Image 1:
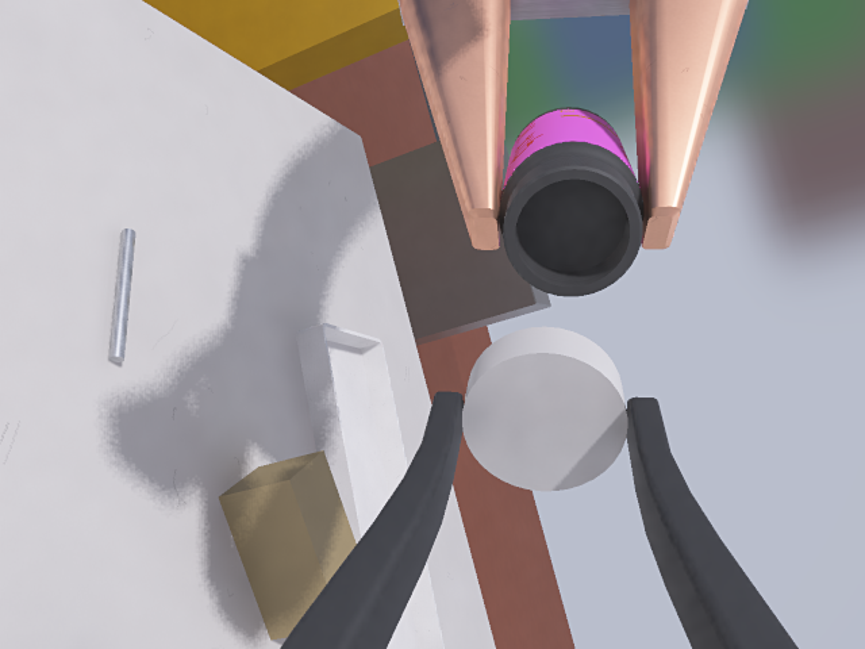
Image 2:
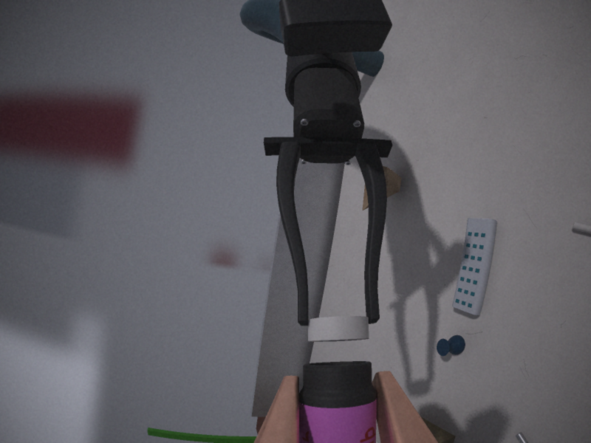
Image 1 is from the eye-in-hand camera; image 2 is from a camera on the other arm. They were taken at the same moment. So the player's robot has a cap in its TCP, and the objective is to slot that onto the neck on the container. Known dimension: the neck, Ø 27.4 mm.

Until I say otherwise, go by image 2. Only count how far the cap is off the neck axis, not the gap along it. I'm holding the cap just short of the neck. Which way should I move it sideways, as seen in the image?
Left.
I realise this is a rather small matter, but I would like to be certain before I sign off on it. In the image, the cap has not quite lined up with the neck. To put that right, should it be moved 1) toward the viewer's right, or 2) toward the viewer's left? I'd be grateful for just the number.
2
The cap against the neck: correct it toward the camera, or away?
toward the camera
